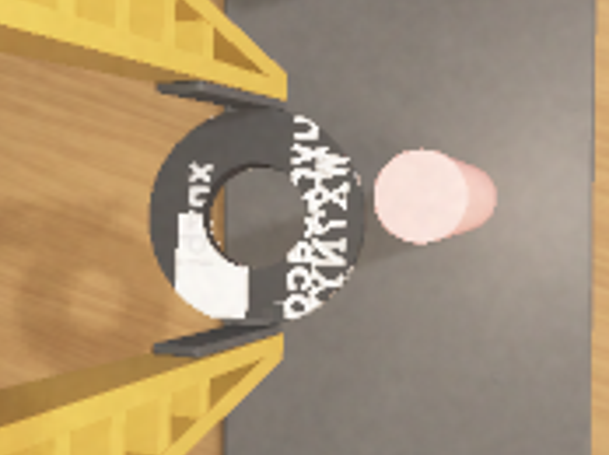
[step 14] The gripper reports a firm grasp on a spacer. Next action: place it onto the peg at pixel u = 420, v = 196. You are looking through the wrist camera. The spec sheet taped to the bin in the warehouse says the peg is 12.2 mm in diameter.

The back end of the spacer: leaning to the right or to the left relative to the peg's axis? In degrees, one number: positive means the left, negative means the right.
-7
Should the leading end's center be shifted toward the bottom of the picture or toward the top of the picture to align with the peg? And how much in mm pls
2.8 mm up
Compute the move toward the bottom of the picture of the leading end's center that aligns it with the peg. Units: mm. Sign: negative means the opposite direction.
-2.8
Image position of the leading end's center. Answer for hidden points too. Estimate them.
[260, 218]
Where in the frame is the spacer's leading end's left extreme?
[159, 216]
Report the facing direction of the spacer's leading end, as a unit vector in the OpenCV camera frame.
[0.17, 0.06, 0.98]
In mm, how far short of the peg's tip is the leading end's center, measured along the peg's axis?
Unclear when looking along the axis: about 7 to 21 mm. A look from the side would settle it.
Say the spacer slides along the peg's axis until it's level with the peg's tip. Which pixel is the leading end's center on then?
[284, 216]
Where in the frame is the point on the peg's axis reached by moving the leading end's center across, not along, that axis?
[407, 195]
